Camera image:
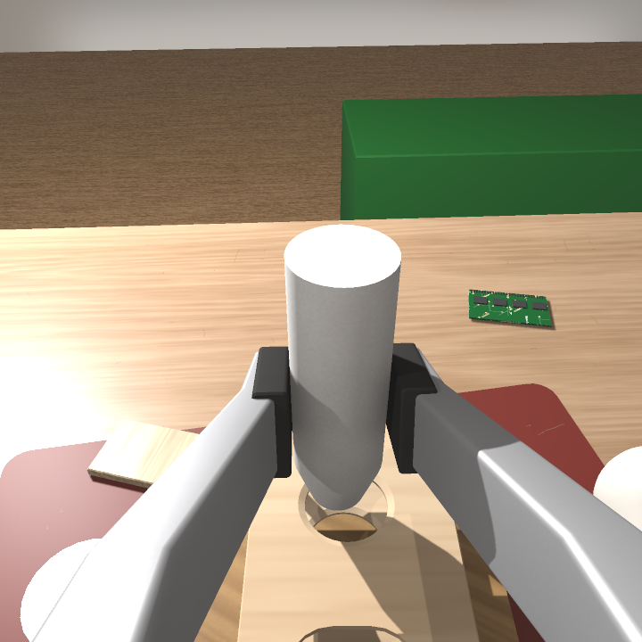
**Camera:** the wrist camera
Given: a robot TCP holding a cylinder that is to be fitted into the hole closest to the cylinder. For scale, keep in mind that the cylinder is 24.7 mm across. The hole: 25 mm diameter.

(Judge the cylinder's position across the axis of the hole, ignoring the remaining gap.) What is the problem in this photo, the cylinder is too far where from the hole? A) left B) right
A

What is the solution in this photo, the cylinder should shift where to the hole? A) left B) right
B

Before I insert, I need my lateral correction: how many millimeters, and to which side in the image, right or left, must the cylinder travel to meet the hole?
2.8 mm, right
